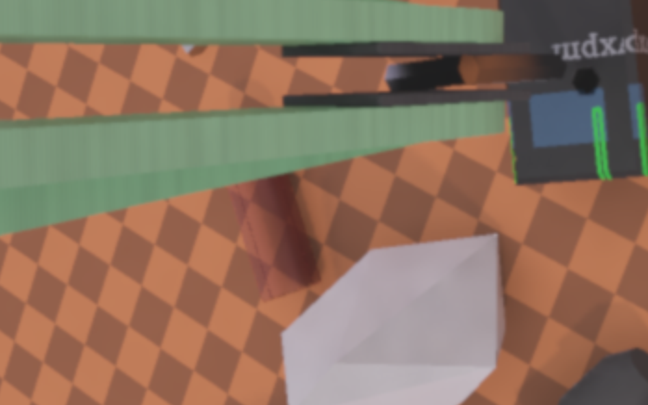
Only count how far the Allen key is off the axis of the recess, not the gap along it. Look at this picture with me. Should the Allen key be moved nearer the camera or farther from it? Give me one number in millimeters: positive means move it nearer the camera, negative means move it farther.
+3 mm

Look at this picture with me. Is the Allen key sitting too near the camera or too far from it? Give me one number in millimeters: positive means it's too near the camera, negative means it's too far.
-3 mm

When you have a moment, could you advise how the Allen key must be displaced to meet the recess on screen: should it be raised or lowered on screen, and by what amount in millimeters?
Lowered, 3 mm

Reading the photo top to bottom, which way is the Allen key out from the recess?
Toward the top

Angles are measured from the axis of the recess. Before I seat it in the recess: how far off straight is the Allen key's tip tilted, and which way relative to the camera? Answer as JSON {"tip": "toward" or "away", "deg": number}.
{"tip": "toward", "deg": 3}
